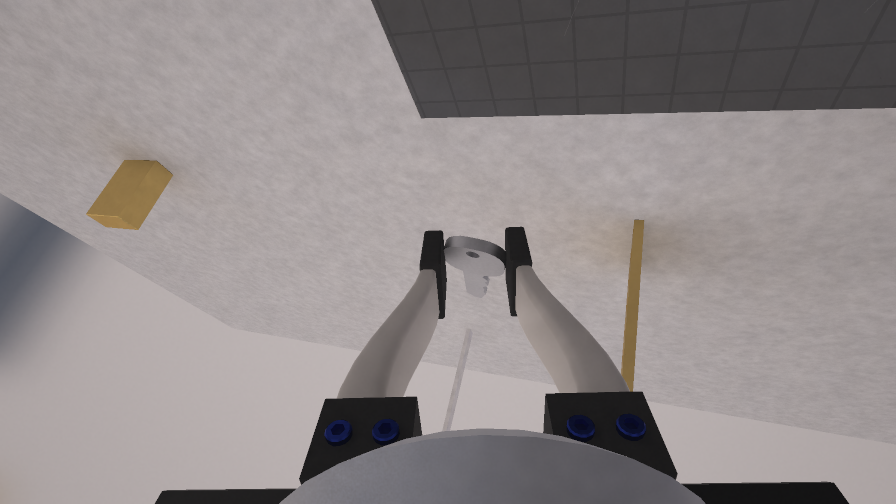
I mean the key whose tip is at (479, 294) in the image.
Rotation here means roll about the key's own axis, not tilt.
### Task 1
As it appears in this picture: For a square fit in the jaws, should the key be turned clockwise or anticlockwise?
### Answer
Anticlockwise

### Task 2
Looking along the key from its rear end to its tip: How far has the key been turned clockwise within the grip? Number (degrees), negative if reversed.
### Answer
+16

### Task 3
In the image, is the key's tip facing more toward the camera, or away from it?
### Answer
Away

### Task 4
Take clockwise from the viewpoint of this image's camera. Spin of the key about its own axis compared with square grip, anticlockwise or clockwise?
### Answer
Clockwise

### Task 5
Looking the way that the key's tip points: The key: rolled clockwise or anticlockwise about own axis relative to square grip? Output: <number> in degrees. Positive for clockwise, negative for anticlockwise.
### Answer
+16
